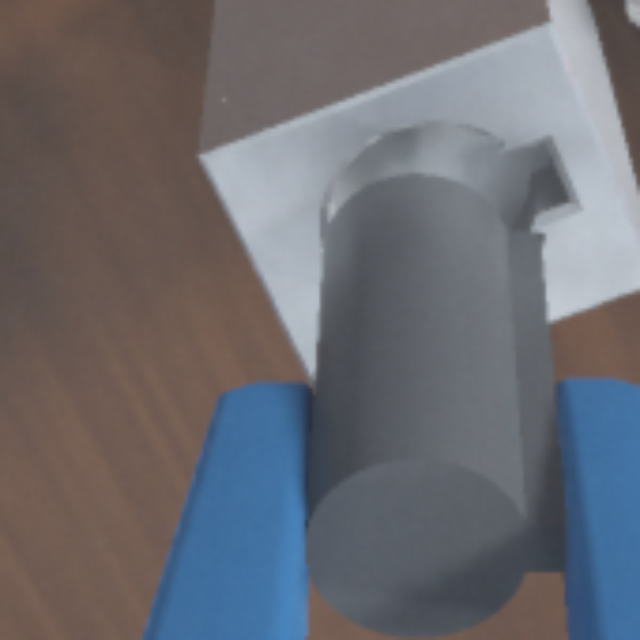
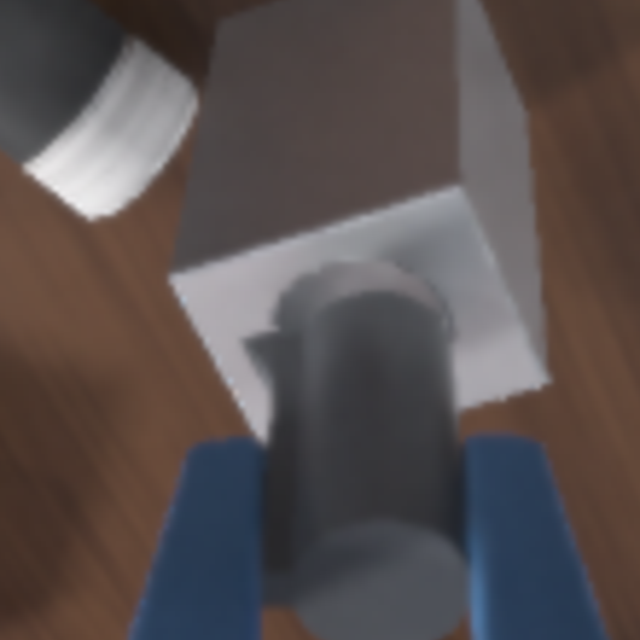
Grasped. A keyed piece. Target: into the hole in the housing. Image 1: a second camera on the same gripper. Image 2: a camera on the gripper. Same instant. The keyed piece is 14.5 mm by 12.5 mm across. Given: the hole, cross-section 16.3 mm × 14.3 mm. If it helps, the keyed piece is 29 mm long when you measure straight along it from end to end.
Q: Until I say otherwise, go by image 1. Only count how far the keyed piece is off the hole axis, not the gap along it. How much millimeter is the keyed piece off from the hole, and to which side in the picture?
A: 1 mm to the left

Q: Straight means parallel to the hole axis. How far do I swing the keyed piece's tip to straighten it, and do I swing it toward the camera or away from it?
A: 3°, away from the camera

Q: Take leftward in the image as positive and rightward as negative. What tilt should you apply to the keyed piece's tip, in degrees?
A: 2°

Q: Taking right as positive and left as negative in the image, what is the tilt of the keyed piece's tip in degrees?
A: 2°

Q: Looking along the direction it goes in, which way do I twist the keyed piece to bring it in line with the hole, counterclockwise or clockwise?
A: Twist it 21° counterclockwise.

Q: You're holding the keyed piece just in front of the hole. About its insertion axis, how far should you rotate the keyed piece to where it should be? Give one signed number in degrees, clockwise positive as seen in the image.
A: -21°
